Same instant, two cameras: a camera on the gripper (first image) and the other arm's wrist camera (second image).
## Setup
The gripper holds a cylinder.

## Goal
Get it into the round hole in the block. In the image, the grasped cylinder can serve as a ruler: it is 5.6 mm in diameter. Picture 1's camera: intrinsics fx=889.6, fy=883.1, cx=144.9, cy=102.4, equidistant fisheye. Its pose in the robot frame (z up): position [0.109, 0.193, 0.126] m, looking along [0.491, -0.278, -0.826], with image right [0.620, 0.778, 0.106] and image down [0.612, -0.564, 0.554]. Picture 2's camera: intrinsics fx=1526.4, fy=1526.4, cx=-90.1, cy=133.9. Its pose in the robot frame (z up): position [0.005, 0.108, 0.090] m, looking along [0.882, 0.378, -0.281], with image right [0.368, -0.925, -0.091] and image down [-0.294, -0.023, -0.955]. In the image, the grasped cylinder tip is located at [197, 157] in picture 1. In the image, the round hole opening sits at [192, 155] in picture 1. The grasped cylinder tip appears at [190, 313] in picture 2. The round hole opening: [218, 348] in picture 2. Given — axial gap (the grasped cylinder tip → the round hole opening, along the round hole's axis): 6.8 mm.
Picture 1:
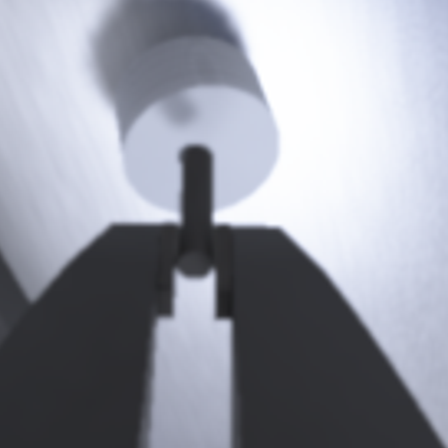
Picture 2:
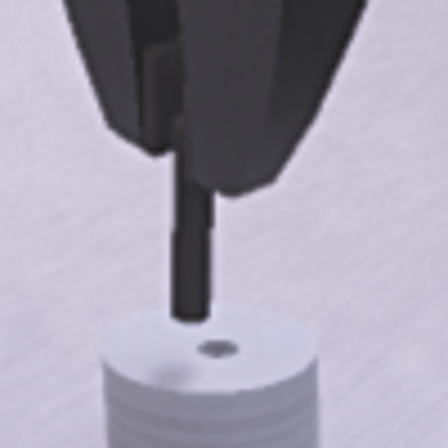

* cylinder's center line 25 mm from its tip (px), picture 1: [195, 246]
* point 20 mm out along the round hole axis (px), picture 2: [213, 214]
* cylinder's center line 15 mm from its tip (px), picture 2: [192, 219]
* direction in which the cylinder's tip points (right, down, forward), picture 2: [0.06, 0.89, 0.45]
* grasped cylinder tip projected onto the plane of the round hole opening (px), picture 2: [192, 358]
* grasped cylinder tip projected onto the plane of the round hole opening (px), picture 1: [192, 134]
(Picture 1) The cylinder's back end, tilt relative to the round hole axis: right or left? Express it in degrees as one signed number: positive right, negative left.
-9
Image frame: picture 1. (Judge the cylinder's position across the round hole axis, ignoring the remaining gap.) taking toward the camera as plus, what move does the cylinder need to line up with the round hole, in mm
-5 mm
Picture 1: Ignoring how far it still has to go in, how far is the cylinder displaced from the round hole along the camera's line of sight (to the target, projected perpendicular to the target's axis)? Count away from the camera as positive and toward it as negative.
-5 mm
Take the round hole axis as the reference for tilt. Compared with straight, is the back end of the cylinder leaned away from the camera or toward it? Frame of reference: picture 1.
Toward the camera
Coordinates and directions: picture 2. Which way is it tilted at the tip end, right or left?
left
